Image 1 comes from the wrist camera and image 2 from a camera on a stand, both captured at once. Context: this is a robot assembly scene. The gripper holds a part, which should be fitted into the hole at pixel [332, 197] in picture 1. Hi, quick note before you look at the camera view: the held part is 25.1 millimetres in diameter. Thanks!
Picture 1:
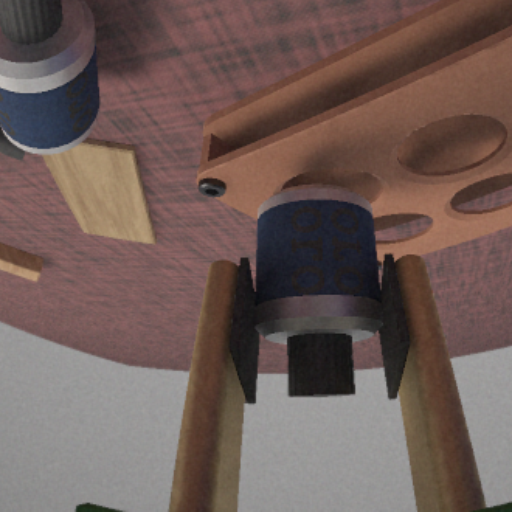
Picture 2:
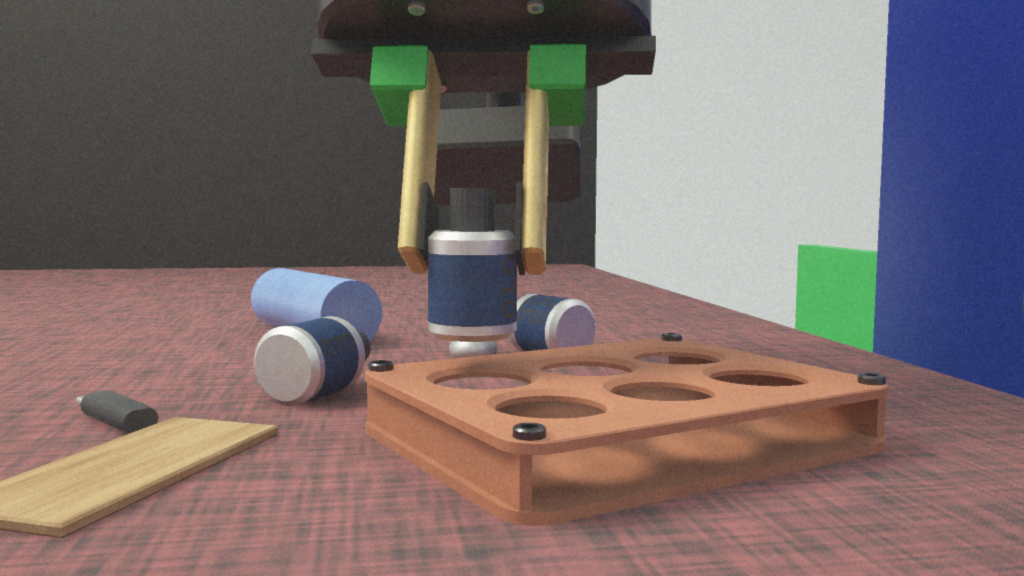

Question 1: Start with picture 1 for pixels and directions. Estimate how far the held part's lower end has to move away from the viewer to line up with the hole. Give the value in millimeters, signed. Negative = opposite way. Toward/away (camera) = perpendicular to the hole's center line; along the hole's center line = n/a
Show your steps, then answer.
Picture 1: leading end at (314, 205), hole at (332, 197)
Picture 2: leading end at (472, 335), hole at (482, 377)
Let g be the gap along the axis, d the offset away from picture 1's camera, and s the offset to the right in picture 1
s ≈ -4.2 mm
In picture 1 it looks 1.7 mm out along the axis: 0.9 g + 0.44 d + 0.01 s = 1.7
In picture 2 it looks 11.7 mm out along the axis: 0.98 g - 0.2 d - 0.02 s = 11.7
Solving: g = 8.9 mm, d = -14.3 mm
So: 14.3
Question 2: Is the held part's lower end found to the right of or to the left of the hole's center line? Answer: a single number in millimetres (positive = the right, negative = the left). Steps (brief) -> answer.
Leading end at (314, 205), hole at (332, 197)
Gap along the axis ≈ 8.9 mm
Pushed straight in, it lands at (313, 171)
Its miss has a component of 17.0 px to the left
Scale that way ≈ 4.09 px/mm
Offset = 17.0 / 4.09 = 4.2 mm
So: -4.2
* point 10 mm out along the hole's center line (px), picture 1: (333, 233)
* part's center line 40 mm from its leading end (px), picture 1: (321, 386)
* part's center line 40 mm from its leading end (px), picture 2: (472, 194)
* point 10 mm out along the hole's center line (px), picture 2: (482, 340)
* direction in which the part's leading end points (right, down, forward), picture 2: [0.00, 0.99, 0.10]
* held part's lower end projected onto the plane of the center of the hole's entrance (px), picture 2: (472, 366)
